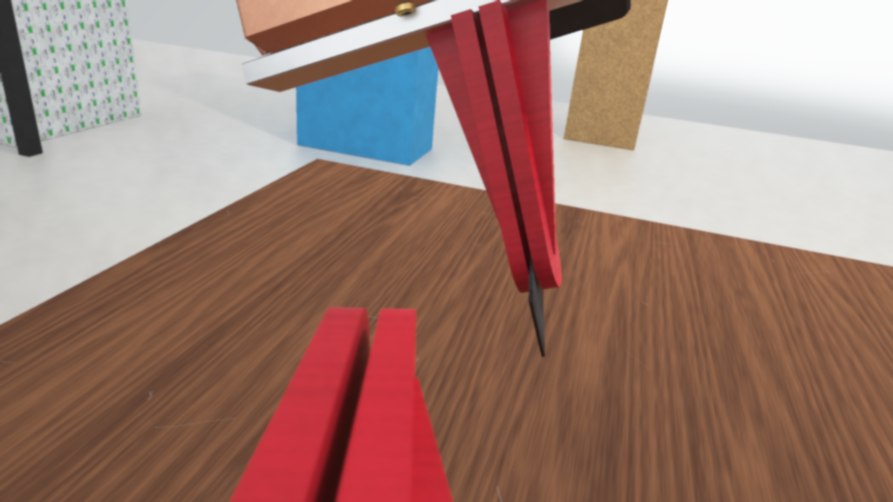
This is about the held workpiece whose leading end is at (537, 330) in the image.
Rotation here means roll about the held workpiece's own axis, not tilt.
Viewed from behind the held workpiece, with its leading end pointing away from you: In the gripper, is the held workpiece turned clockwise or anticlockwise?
anticlockwise
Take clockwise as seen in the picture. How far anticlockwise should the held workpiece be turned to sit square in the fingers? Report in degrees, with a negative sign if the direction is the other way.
5
